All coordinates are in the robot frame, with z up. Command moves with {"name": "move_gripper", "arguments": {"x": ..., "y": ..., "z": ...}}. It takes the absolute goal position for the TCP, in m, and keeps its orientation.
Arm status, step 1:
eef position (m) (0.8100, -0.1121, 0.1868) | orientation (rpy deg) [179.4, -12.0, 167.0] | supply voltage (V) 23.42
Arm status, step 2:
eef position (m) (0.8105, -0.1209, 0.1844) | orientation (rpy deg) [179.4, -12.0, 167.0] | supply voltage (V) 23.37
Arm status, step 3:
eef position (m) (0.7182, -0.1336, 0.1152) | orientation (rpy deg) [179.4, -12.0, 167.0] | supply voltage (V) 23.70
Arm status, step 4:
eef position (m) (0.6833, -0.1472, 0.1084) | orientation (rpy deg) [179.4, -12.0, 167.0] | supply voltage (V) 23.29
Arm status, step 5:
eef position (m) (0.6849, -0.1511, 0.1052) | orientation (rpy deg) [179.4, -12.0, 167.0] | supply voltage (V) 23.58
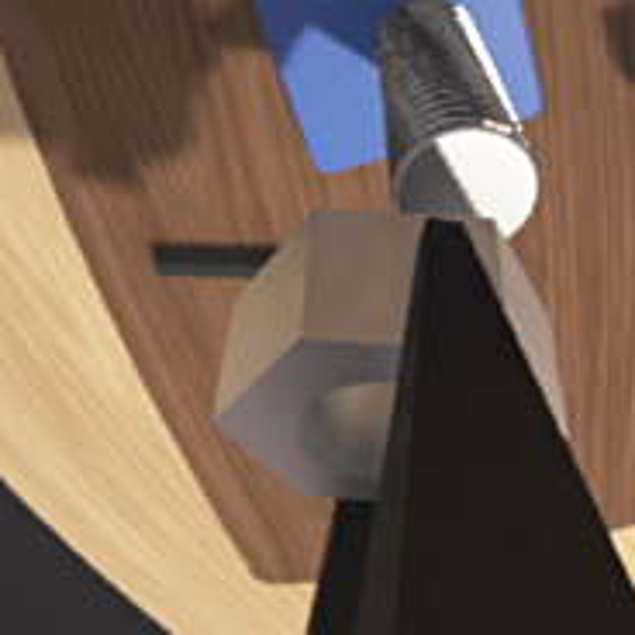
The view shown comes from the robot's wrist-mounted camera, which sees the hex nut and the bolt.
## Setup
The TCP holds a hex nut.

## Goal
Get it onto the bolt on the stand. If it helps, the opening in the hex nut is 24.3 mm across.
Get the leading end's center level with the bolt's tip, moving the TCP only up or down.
{"name": "move_gripper", "arguments": {"x": 0.6849, "y": -0.1511, "z": 0.0869}}
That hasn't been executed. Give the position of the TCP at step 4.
(0.6833, -0.1472, 0.1084)
